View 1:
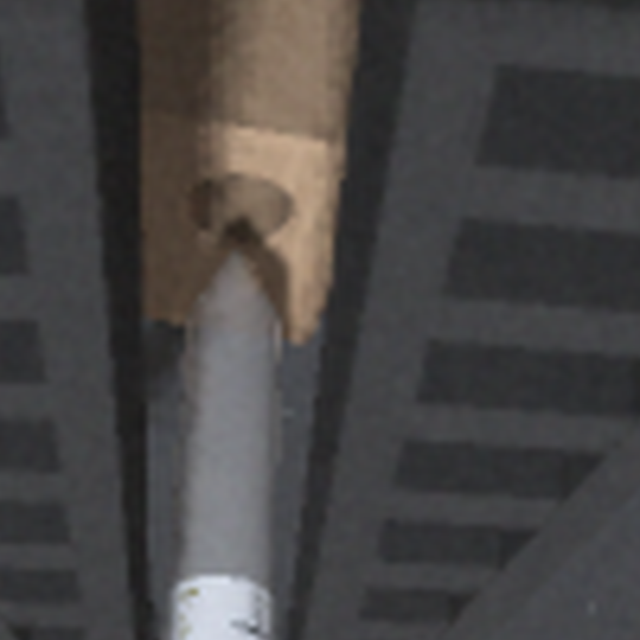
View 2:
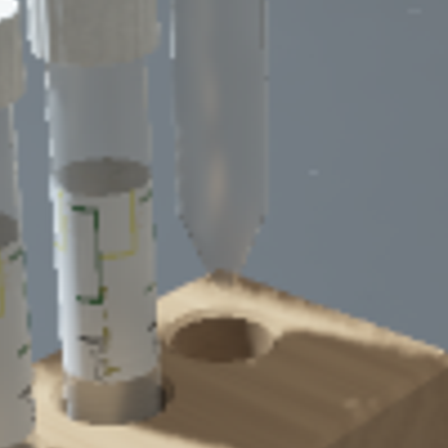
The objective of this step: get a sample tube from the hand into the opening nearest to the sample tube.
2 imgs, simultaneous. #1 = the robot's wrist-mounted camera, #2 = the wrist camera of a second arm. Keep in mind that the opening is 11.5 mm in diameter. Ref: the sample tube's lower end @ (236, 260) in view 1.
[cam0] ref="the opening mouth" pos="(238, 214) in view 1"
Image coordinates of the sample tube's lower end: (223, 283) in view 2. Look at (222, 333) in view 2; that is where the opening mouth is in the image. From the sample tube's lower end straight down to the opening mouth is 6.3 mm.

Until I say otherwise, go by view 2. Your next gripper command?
It's lined up and straight, so guide it straight in.
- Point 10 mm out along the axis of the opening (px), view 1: (235, 285)
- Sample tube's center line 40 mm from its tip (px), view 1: (220, 592)
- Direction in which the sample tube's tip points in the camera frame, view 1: [0.05, -0.92, 0.40]
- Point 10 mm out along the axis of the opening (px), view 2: (220, 252)
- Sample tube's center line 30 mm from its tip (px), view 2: (217, 21)
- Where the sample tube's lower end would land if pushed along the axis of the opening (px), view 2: (224, 334)
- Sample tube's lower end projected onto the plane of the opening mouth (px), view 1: (238, 216)
